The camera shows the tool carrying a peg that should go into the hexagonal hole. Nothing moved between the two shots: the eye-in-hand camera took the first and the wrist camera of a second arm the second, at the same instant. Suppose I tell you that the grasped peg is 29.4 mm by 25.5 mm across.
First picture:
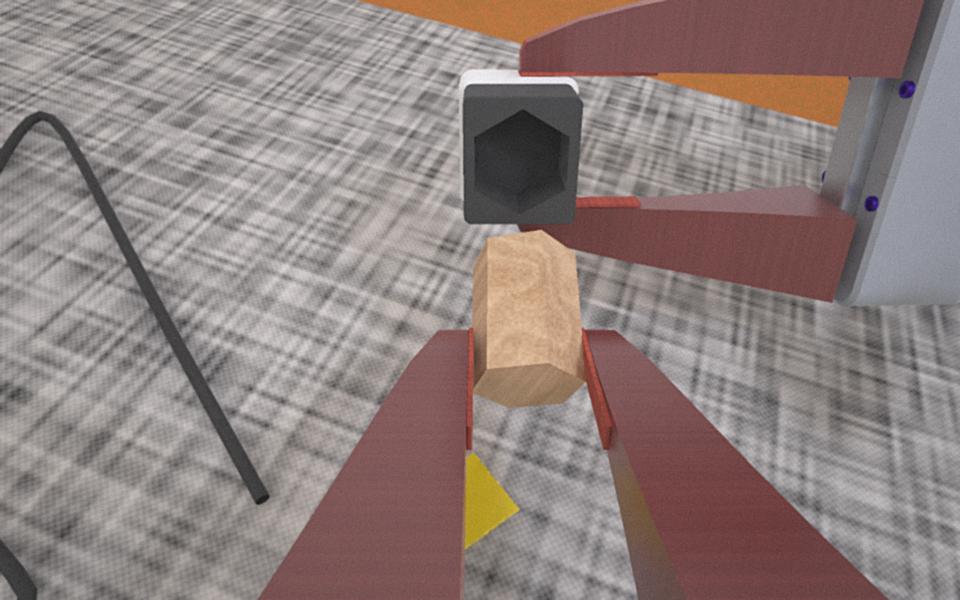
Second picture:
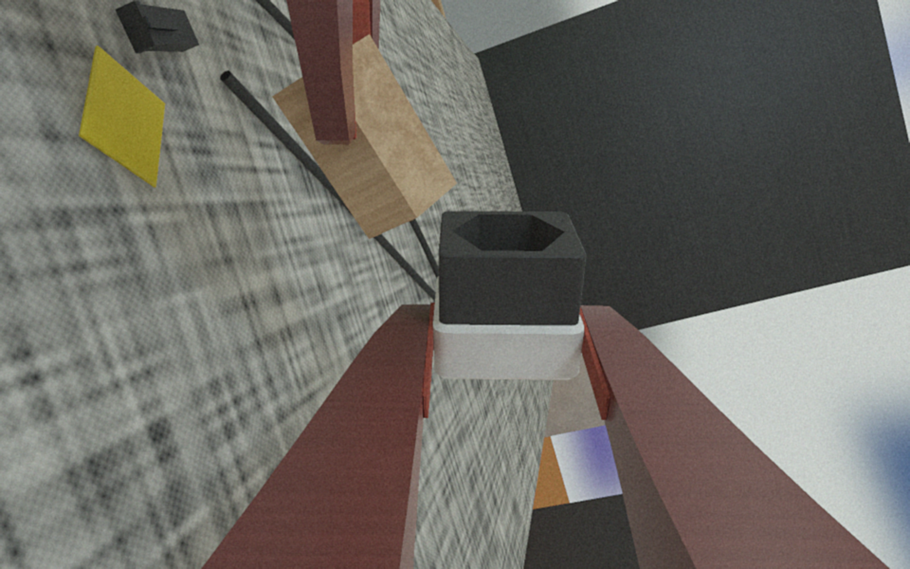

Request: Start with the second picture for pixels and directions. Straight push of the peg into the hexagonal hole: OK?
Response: Not yet. Tilt the peg's back end 30.1 deg right, pivoting on its leading end. Turn it 15.9 deg counterclockwise, as seen from its back end. Move the peg 0.0258 m right and 0.0010 m away from the camera. Then slide it straight in.
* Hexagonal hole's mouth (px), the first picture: (521, 164)
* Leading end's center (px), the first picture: (523, 260)
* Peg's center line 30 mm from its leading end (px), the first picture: (526, 355)
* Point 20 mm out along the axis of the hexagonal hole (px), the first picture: (525, 187)
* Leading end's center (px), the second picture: (409, 205)
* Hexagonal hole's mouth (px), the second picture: (508, 231)
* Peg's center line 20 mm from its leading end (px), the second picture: (365, 136)
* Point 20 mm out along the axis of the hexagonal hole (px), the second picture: (512, 155)
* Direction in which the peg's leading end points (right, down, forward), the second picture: [0.50, 0.78, 0.38]
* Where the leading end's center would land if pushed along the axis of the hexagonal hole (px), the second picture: (409, 231)
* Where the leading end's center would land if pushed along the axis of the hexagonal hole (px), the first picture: (521, 250)
